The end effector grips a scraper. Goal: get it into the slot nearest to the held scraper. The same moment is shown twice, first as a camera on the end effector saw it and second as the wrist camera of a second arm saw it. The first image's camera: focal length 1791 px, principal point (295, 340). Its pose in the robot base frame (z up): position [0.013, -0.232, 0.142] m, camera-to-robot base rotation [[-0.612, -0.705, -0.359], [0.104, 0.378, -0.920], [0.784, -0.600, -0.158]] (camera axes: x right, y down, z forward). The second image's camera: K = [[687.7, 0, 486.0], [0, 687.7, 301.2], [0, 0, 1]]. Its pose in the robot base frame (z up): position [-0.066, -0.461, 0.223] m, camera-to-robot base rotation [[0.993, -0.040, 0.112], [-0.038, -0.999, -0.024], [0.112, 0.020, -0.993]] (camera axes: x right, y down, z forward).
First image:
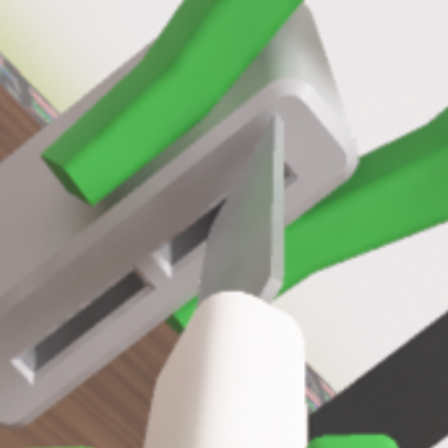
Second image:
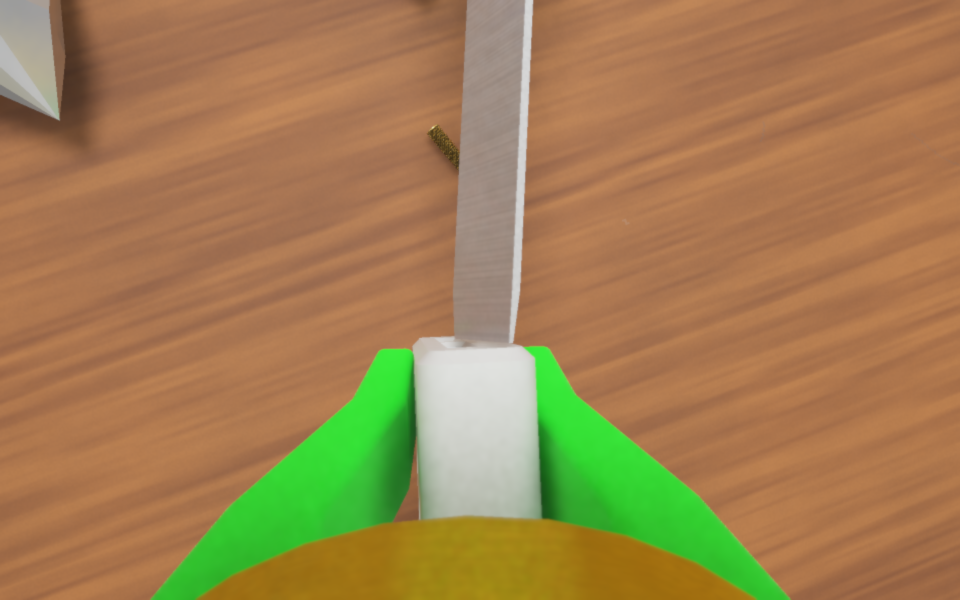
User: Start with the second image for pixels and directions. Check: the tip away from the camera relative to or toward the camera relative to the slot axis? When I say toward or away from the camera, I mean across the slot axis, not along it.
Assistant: toward

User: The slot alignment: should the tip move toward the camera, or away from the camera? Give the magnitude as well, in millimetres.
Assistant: 6 mm away

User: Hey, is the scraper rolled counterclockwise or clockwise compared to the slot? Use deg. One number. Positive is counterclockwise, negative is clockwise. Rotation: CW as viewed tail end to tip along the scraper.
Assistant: 22.9

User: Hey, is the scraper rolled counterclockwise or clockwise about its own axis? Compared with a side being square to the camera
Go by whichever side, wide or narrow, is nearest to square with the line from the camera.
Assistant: counterclockwise
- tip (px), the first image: (245, 170)
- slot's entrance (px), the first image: (223, 215)
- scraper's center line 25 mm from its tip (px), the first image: (241, 220)
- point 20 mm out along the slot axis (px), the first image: (228, 267)
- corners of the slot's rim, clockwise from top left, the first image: (157, 253), (276, 160), (290, 177), (171, 269)
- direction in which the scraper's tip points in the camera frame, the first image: [-0.01, -0.34, 0.94]
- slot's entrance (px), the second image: (457, 344)
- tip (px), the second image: (481, 340)
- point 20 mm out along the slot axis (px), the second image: (452, 228)
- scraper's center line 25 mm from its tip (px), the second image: (488, 188)
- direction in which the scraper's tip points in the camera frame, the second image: [-0.05, 1.00, -0.04]
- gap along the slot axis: 1 mm
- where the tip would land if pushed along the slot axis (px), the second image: (481, 345)
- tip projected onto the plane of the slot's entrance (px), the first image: (245, 168)

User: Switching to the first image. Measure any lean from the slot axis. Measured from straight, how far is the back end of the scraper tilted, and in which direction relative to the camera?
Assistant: 4.0°, toward the camera

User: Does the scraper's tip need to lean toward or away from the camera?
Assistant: It needs to lean toward the camera.
